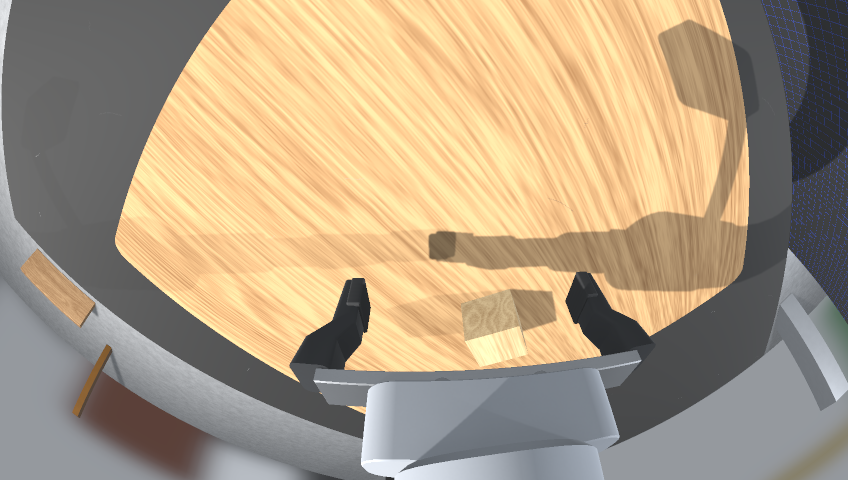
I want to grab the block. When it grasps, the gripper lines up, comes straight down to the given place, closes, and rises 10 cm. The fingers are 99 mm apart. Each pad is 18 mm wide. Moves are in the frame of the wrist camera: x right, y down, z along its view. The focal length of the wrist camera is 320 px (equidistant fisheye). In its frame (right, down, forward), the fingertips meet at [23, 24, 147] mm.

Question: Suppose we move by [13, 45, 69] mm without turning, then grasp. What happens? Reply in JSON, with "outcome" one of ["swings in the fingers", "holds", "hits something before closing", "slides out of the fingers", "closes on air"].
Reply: {"outcome": "holds"}

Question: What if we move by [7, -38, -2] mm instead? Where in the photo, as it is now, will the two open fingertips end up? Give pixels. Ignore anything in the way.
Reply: [381, 211] and [583, 209]

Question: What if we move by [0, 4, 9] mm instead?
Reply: [371, 298] and [562, 292]

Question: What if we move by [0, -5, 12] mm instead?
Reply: [372, 278] and [560, 273]

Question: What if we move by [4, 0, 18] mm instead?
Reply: [382, 288] and [563, 282]

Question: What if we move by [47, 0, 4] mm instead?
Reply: [467, 292] and [637, 281]

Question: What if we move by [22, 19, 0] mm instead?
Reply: [414, 333] and [603, 321]
